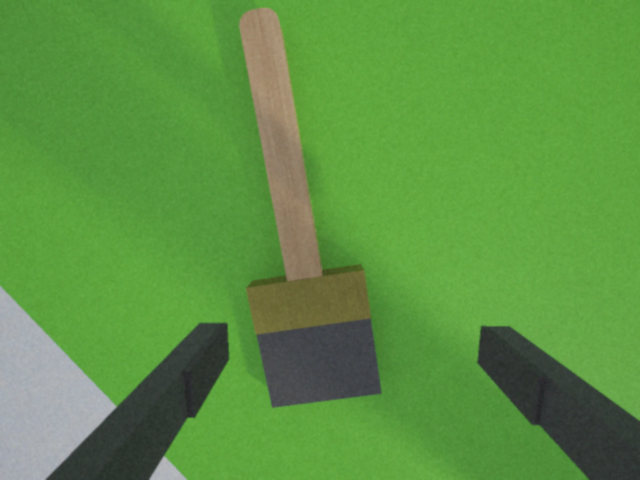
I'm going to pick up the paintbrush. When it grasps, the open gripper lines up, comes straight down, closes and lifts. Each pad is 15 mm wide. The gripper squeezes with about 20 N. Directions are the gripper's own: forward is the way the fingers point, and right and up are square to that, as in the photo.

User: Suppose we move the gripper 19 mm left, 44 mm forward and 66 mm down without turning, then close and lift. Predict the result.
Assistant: A finger catches its edge, and pushes it aside.

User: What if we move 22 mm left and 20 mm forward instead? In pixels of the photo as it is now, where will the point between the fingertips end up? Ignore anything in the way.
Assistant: (299, 319)

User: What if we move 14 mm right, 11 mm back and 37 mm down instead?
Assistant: (389, 452)

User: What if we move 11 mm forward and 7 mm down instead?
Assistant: (349, 345)
